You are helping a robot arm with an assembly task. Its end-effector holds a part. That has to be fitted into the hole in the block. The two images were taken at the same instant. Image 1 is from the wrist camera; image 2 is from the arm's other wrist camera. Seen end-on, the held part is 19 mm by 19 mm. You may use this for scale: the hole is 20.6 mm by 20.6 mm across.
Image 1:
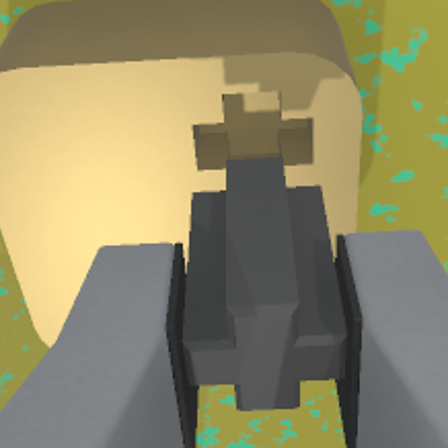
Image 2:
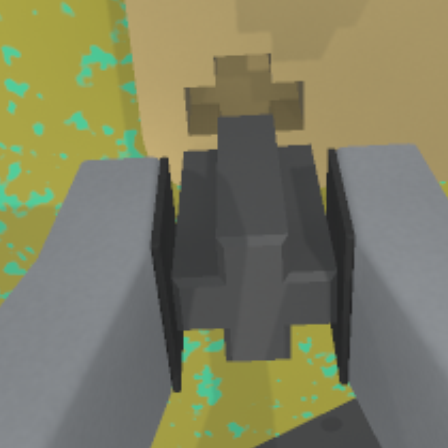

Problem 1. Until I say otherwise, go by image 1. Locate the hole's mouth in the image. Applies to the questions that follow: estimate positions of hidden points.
[254, 144]
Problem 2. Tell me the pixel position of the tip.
[257, 206]
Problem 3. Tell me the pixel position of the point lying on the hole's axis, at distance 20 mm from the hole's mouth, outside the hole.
[258, 217]
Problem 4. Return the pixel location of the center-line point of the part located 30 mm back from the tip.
[265, 364]
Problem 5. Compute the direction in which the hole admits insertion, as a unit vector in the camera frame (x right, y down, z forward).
[-0.01, -0.61, 0.80]
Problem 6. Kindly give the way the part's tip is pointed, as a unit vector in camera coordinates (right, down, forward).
[-0.01, -0.61, 0.79]
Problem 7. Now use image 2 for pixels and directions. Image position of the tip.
[248, 167]
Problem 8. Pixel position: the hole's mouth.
[245, 109]
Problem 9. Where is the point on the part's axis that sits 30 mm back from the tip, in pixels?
[255, 305]
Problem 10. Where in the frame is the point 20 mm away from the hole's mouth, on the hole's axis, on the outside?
[248, 171]
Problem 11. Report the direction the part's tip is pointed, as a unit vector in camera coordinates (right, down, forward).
[0.00, -0.46, 0.89]
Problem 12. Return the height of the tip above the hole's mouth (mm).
18.0 mm
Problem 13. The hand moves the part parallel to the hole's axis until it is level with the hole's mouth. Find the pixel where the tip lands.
[245, 112]
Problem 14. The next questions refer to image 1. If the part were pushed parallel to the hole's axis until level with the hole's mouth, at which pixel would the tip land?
[253, 141]
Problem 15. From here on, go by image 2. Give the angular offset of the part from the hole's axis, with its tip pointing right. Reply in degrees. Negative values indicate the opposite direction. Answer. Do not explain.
0
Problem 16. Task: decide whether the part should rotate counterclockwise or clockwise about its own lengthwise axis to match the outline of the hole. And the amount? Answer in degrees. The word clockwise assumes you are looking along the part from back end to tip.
0 degrees
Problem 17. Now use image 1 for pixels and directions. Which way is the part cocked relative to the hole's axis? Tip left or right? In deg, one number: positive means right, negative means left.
0
